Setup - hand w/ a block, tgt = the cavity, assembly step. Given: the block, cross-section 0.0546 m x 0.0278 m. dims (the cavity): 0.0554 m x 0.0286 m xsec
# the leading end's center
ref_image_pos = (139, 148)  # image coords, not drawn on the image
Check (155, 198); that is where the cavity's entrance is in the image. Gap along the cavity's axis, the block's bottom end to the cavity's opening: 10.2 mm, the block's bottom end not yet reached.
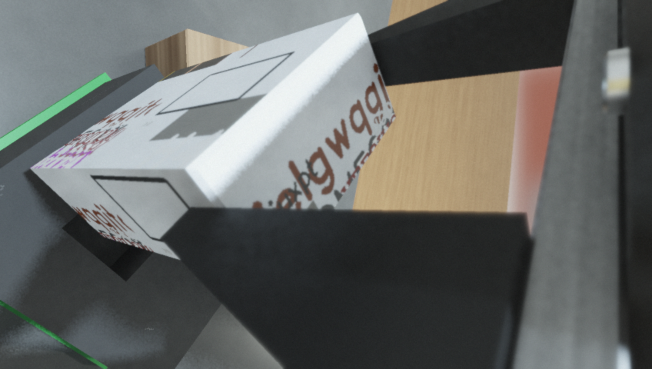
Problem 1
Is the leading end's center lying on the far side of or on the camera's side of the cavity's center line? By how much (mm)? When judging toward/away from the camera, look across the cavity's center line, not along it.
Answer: Camera's side, 10.5 mm
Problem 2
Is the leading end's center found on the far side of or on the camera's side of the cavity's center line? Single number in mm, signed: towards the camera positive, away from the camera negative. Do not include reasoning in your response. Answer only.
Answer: +10.5
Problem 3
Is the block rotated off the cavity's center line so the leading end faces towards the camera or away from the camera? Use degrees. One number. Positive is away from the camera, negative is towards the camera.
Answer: +1
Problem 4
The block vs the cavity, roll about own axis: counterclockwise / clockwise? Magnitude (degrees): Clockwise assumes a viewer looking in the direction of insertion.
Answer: Clockwise, 2°
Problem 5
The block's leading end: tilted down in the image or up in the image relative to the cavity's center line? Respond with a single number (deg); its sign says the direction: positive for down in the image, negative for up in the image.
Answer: -1
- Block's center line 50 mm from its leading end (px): (230, 142)
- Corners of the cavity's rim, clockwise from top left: (61, 228), (182, 124), (222, 177), (126, 281)
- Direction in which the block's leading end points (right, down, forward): [-0.78, -0.03, 0.63]
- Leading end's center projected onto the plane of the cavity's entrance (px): (126, 149)
